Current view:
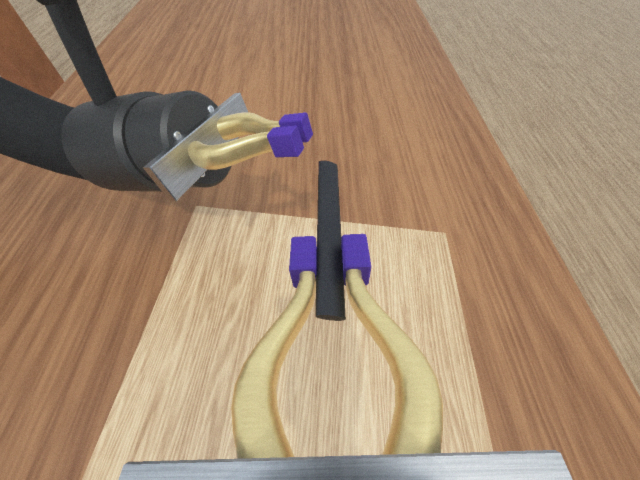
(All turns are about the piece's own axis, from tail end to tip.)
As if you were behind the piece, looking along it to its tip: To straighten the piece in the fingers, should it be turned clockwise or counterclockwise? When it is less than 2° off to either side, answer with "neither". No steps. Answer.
Counterclockwise
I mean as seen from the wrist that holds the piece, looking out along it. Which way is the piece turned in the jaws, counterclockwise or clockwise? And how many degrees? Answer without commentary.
19.0° clockwise
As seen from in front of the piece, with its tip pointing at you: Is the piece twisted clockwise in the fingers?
No
